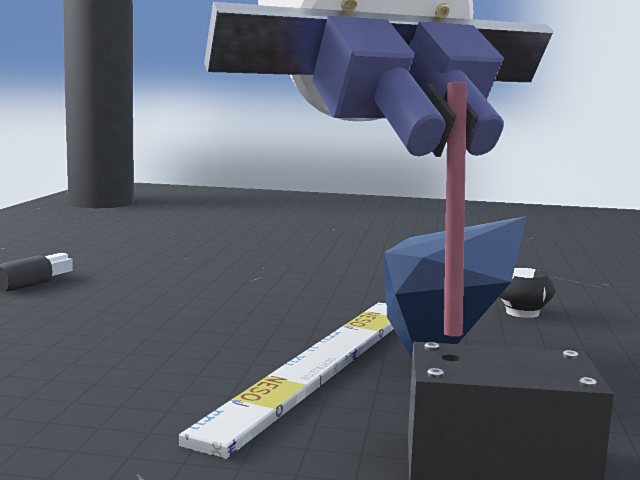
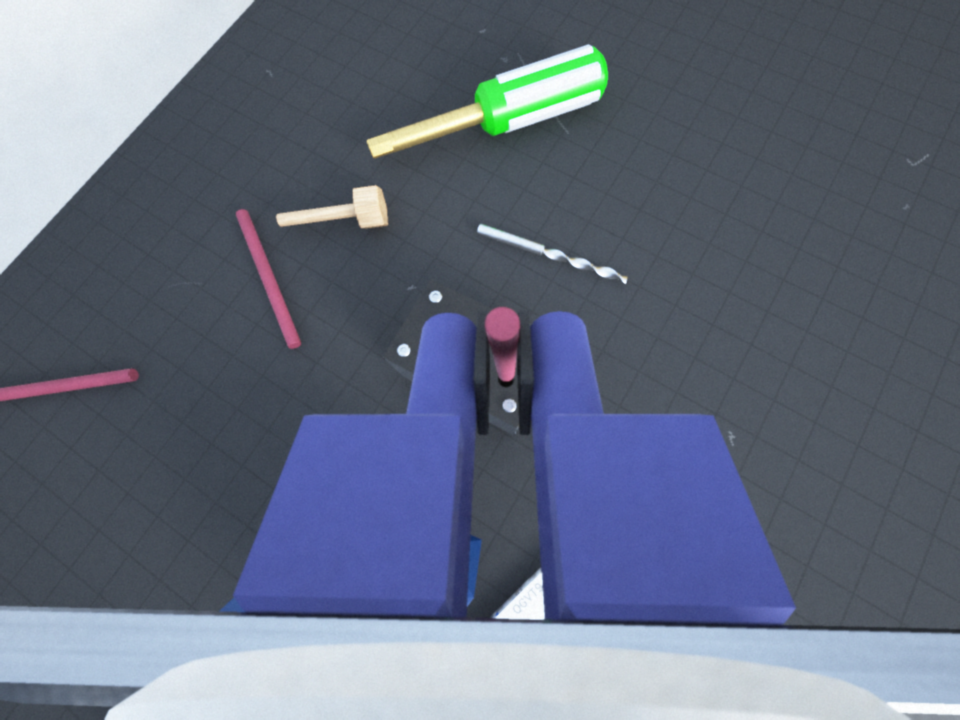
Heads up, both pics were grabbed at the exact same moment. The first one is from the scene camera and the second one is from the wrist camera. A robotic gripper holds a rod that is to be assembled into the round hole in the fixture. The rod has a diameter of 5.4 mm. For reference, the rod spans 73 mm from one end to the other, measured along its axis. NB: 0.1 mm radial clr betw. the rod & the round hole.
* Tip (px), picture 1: [453, 334]
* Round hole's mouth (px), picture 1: [450, 357]
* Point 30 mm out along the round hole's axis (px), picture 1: [457, 259]
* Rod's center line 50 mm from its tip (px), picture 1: [456, 163]
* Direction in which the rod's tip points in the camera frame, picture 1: [0.00, 1.00, 0.09]
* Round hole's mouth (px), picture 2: [506, 379]
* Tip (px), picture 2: [506, 373]
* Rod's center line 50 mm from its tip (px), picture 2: [504, 347]
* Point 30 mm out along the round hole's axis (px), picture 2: [506, 356]
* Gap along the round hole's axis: 0.73 cm
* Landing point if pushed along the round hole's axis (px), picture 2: [506, 377]
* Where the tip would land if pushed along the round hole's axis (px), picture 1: [451, 358]
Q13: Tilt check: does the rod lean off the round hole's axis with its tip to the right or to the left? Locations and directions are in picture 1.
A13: Right
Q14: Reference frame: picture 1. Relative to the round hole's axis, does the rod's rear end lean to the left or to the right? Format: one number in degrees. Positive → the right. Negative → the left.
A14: -3
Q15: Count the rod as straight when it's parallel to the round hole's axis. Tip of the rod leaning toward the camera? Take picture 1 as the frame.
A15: Yes
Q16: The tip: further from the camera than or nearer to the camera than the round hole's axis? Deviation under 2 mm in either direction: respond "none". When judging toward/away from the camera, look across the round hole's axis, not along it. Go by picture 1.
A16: none
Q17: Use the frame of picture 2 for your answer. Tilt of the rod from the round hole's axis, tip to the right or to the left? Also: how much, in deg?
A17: Right, 1°
